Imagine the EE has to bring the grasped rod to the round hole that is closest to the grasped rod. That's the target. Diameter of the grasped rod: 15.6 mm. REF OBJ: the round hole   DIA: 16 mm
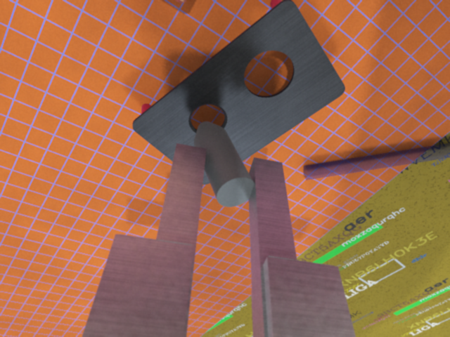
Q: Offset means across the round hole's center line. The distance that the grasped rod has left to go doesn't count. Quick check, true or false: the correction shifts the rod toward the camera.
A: True
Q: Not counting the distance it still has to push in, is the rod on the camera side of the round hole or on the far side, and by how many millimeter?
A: On the far side, 1.3 mm.
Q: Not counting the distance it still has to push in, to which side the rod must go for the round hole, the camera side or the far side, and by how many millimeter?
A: To the camera side, 1.3 mm.
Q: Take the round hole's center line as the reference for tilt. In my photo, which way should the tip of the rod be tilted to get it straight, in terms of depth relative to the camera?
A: Away from the camera
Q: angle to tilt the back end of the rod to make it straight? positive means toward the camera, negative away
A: +3°
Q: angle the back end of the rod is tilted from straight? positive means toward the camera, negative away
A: -3°
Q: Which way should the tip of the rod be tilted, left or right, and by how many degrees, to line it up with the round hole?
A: Right, 10 degrees
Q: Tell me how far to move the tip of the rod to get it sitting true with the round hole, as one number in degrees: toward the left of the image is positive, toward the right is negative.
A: -10°
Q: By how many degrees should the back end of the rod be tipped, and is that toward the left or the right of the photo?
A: 10°, toward the left.
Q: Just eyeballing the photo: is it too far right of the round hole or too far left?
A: It's too far left.
